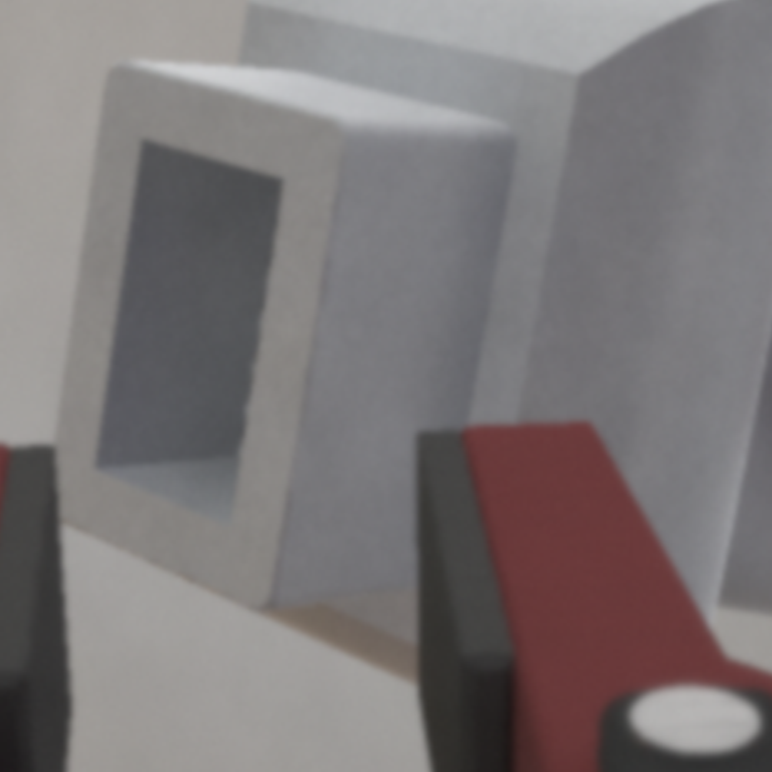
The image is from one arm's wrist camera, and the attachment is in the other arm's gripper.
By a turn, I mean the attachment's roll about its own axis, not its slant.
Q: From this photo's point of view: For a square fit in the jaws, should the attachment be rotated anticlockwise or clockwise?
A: Clockwise

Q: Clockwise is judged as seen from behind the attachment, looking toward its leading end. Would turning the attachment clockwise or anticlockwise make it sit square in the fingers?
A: Anticlockwise

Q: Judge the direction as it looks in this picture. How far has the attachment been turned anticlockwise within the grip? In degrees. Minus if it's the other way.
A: +12

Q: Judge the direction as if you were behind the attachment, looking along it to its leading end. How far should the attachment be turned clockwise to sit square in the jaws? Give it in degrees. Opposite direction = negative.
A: -12
